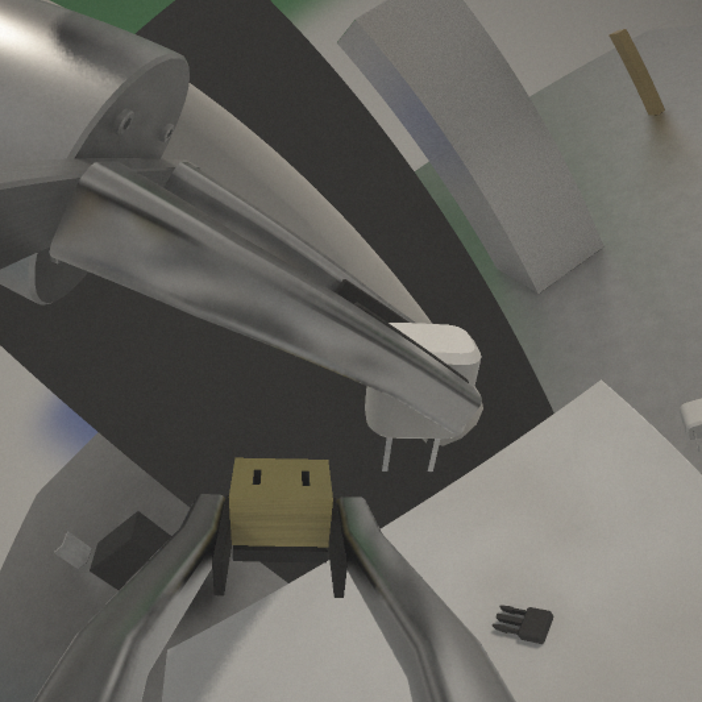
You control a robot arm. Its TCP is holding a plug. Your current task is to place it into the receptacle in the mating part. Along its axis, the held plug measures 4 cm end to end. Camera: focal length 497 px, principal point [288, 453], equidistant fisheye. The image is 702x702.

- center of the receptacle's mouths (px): [281, 477]
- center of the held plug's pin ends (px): [405, 464]
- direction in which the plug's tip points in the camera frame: [0.02, 0.75, 0.66]
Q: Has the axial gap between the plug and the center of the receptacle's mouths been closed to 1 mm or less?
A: yes
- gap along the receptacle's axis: 0.0008 m
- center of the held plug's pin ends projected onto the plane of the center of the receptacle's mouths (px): [405, 467]
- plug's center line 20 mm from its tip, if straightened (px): [417, 399]
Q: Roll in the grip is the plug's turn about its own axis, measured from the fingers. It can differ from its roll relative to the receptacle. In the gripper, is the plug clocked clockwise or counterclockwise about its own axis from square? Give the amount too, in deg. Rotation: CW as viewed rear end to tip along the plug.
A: 3 degrees clockwise
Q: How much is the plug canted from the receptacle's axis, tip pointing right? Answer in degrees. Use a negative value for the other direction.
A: 1
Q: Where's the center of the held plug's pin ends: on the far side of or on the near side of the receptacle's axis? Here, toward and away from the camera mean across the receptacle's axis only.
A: far side
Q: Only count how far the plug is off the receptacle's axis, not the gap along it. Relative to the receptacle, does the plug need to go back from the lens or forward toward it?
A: Forward toward the lens, 11.1 mm.
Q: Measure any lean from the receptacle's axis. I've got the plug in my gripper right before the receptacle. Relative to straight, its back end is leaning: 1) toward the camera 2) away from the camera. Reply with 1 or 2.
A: 1
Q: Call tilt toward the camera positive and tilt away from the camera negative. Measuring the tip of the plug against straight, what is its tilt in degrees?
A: -9°
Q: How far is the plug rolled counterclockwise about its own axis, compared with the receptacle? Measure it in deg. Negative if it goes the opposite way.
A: -2
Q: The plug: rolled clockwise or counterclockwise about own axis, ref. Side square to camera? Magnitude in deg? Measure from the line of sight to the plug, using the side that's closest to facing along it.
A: 15 degrees counterclockwise
